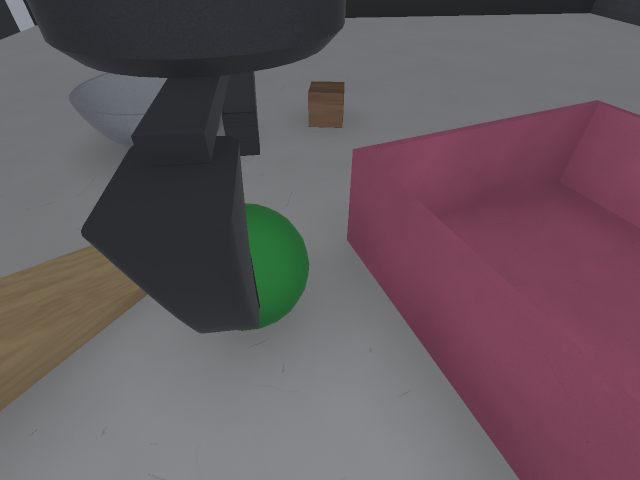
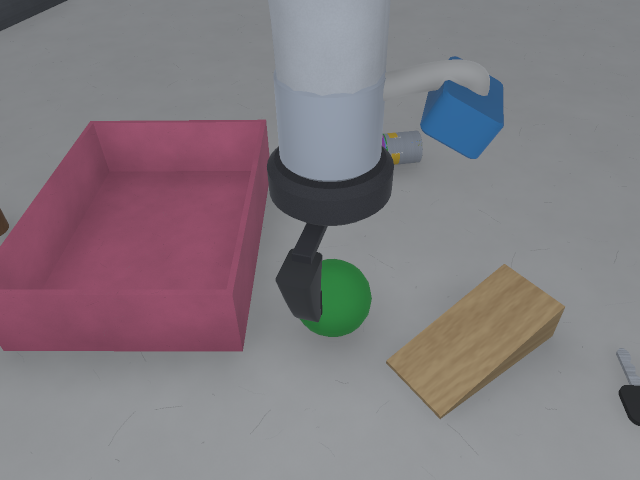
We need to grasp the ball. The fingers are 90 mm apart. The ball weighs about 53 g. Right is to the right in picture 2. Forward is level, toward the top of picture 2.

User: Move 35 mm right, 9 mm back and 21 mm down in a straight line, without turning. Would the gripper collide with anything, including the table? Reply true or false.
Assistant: false
